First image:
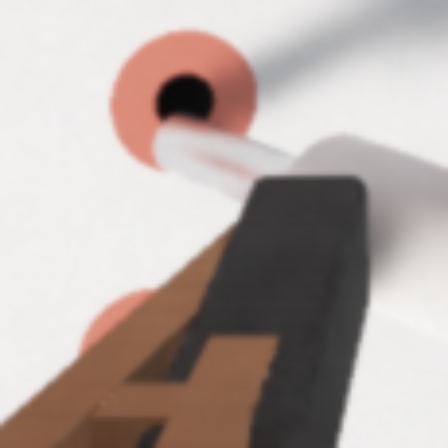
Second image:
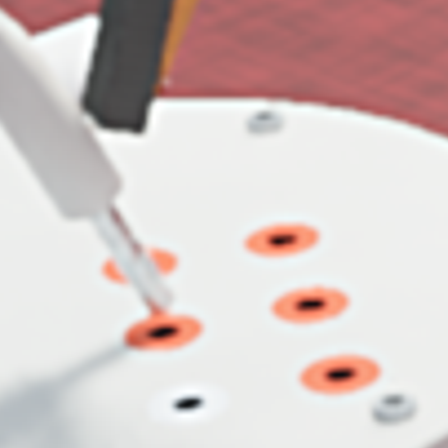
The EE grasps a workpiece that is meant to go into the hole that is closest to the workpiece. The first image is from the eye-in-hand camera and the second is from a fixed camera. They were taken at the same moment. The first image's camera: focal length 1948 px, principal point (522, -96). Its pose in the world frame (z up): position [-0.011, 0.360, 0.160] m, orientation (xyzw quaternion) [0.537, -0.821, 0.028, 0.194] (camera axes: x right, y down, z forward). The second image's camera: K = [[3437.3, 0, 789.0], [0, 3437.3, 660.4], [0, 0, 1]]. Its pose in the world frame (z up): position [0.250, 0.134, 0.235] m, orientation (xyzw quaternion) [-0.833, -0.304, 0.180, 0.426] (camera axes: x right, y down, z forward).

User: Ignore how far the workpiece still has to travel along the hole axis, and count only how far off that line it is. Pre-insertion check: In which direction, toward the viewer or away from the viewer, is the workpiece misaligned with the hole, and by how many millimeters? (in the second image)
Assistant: Away from the viewer, 2.3 mm
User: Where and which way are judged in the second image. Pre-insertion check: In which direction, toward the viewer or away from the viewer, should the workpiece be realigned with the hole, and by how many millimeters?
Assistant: Toward the viewer, 2.3 mm
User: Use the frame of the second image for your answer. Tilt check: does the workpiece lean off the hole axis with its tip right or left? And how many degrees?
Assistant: 20° right
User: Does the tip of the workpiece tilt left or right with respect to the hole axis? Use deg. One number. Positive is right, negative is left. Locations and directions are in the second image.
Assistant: 20
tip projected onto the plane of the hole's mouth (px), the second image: (166, 323)
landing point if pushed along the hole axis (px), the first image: (169, 133)
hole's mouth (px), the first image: (184, 102)
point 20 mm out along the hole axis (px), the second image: (138, 184)
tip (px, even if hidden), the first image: (175, 142)
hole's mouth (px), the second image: (163, 332)
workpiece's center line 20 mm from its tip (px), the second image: (82, 183)
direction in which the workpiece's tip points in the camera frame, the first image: [-0.66, -0.12, 0.74]
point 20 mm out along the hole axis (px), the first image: (249, 189)
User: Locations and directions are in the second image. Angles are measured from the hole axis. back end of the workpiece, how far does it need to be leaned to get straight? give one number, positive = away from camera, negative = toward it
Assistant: +6°
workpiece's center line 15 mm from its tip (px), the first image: (305, 194)
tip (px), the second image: (164, 307)
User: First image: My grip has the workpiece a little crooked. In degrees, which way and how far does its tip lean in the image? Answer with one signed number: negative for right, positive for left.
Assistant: 21°
